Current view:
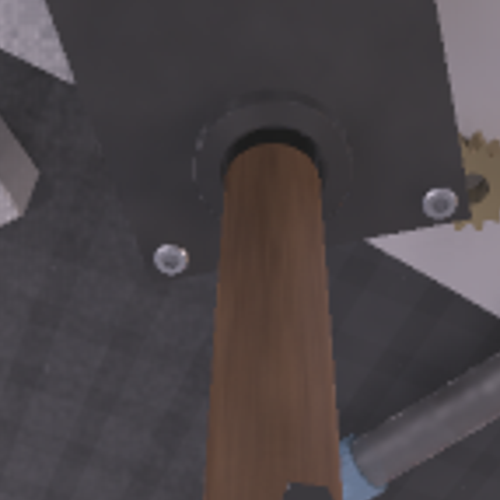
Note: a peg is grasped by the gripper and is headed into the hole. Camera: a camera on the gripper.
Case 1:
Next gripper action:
It's lined up and straight, so push it straight in.
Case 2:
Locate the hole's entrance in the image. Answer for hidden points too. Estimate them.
(273, 172)
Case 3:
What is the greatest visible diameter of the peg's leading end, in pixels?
69
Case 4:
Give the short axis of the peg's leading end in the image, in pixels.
60
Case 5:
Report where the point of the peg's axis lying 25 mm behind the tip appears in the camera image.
(272, 259)
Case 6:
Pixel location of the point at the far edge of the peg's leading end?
(272, 208)
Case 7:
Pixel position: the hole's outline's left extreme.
(225, 173)
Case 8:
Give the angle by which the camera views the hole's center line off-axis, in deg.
29
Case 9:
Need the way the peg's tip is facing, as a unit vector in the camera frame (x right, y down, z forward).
[-0.03, -0.68, 0.73]
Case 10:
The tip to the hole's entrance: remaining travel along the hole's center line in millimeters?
3 mm
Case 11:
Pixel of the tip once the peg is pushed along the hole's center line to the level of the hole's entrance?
(272, 171)
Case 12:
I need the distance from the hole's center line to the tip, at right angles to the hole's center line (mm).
0
